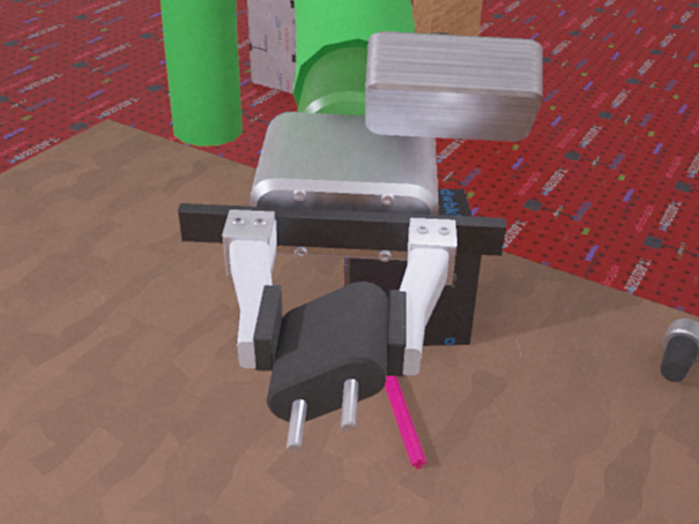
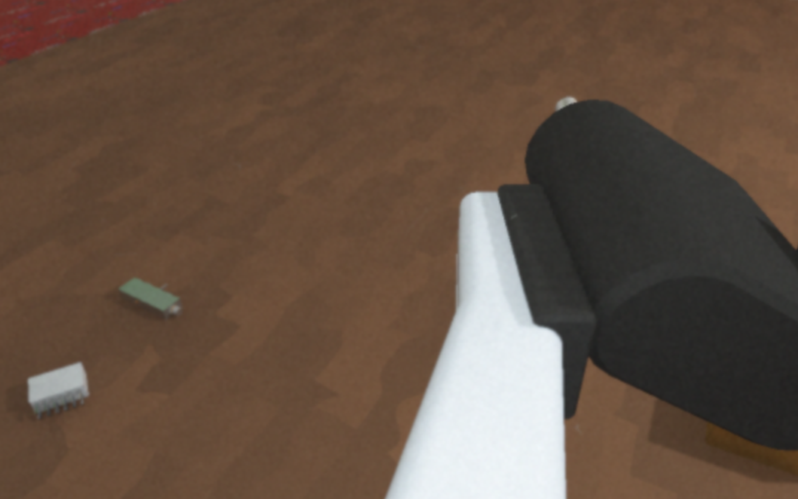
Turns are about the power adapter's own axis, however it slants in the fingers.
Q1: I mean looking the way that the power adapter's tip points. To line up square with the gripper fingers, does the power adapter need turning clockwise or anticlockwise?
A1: anticlockwise
